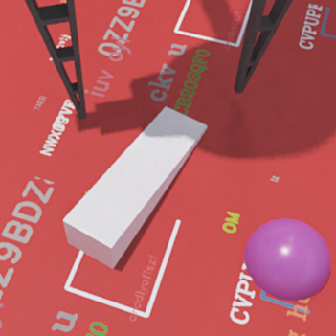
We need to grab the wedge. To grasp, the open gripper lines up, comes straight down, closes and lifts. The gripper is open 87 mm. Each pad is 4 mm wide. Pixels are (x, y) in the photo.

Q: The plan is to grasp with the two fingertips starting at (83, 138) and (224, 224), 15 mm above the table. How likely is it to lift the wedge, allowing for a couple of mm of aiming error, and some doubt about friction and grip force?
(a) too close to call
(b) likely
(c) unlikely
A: a
